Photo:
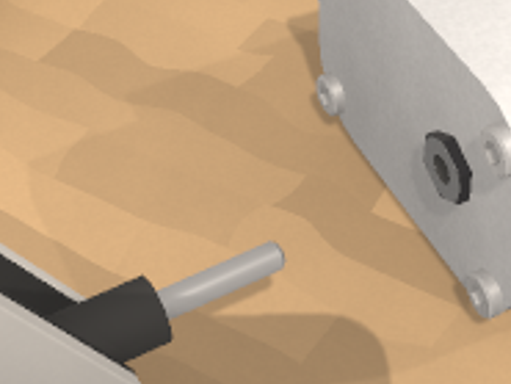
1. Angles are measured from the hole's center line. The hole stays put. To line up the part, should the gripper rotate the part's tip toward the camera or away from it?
Rotate the tip 3.2° toward the camera.
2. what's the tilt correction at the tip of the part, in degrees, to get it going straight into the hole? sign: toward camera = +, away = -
+3.2°
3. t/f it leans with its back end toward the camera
true
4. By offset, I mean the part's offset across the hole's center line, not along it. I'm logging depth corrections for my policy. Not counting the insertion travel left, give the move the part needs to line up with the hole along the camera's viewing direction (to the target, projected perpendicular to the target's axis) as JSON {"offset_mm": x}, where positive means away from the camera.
{"offset_mm": -2.7}
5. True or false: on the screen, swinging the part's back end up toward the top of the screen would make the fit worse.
False
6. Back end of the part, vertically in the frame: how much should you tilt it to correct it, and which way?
2.7°, up
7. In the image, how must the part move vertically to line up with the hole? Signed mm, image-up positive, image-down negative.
+2.7 mm
